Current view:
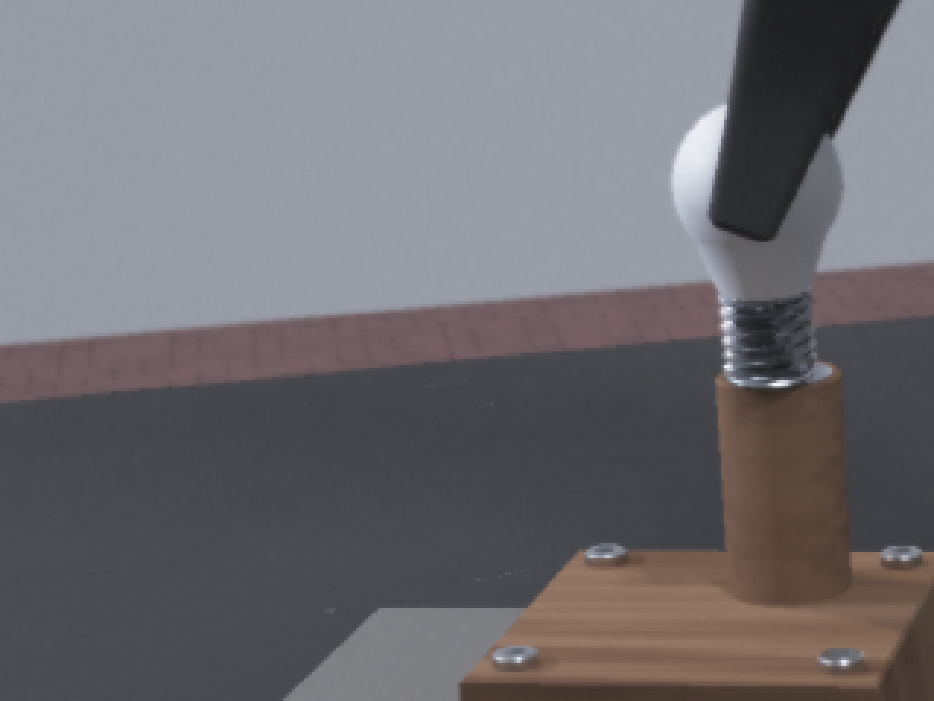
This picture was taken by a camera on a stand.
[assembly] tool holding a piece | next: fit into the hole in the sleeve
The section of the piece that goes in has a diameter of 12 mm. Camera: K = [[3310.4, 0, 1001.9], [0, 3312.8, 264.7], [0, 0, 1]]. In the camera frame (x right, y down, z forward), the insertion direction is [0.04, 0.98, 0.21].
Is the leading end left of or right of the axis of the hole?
left
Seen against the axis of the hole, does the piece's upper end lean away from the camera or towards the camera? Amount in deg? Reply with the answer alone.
7 degrees towards
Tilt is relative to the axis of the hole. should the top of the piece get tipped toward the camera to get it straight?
no
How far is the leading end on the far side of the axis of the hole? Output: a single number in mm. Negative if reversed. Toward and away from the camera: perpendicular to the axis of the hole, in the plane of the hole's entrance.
-3.5
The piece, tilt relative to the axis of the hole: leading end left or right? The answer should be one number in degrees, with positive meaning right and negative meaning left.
1
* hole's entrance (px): [778, 373]
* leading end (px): [771, 374]
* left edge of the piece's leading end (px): [725, 377]
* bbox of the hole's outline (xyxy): [725, 360, 831, 386]
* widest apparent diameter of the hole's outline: 106 px
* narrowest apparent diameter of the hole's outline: 25 px
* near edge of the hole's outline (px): [779, 386]
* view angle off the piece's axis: 69 degrees
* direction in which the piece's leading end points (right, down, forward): [0.04, 0.94, 0.33]
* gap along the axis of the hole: 0.8 mm
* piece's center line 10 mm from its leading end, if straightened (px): [766, 296]
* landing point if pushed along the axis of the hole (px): [771, 380]
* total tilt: 7 degrees
